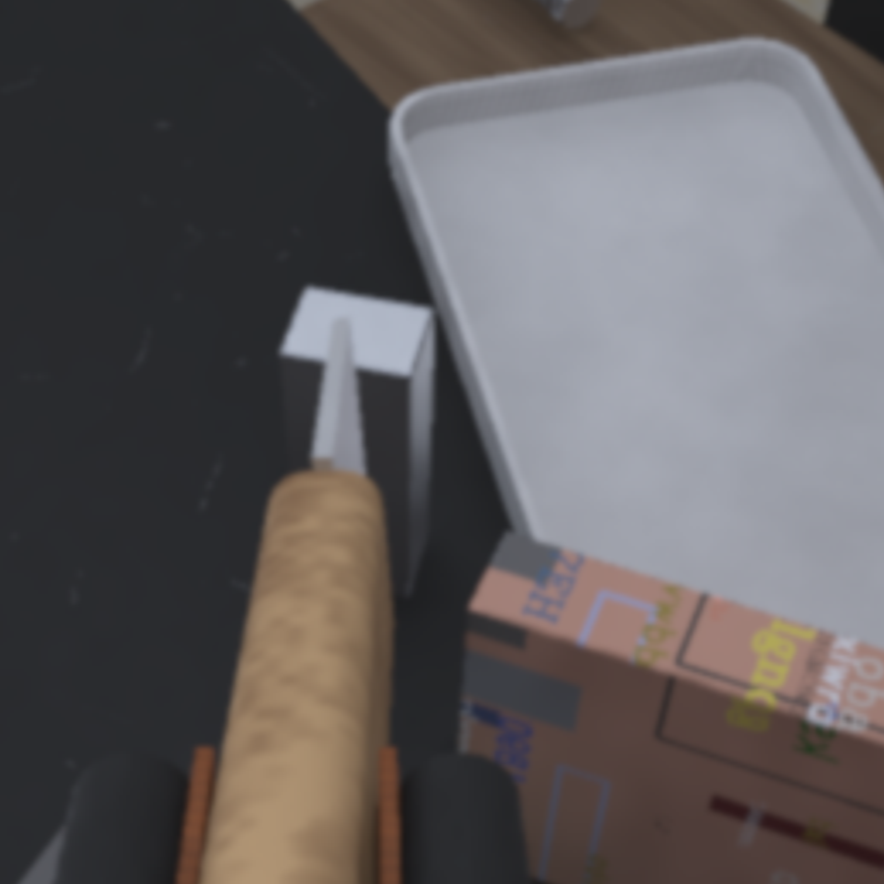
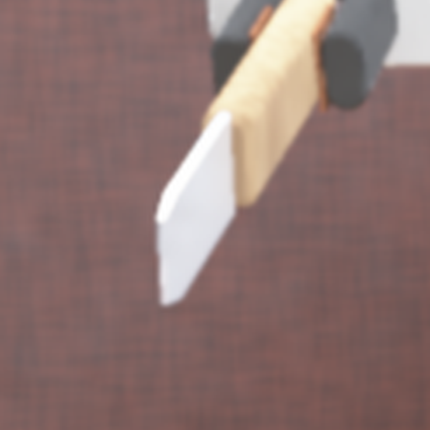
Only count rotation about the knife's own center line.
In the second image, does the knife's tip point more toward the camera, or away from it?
toward

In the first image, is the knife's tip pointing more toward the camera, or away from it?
away

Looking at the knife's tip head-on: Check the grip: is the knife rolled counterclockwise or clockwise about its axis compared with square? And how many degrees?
clockwise, 5°

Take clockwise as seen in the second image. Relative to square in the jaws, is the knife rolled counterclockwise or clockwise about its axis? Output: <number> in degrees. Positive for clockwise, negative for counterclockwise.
5

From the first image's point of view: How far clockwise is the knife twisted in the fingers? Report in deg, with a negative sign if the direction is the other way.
-5
